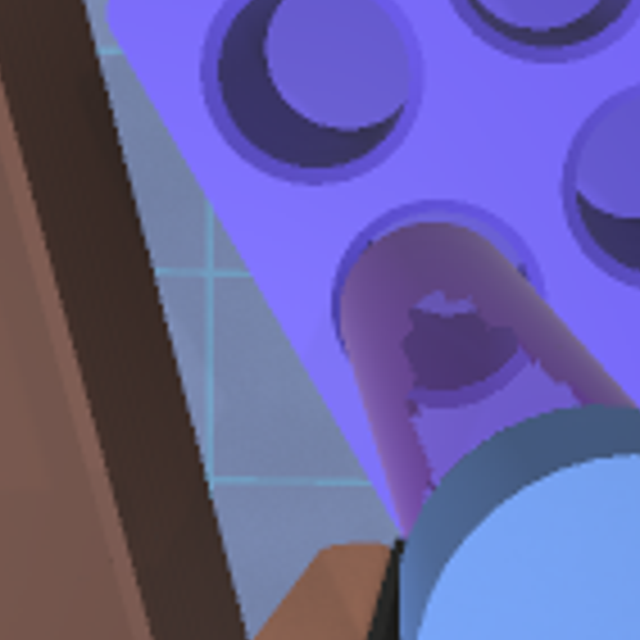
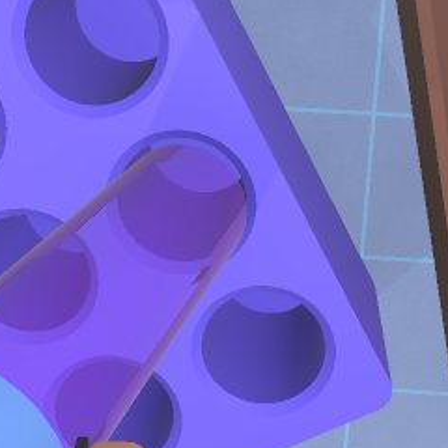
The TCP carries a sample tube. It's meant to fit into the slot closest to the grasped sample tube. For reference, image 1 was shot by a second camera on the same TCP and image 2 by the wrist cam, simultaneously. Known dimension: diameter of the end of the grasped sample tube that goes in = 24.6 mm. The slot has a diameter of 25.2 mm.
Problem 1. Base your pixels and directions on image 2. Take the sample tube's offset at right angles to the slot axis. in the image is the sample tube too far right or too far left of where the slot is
too far right
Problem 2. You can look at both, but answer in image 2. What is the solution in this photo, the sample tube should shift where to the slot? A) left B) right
A
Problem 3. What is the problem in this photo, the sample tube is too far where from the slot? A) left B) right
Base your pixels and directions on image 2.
B
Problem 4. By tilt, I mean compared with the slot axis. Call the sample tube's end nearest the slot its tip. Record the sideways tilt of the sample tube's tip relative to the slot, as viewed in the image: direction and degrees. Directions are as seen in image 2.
Right, 9°
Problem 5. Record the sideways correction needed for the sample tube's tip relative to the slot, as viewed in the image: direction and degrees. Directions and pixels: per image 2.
Left, 9°
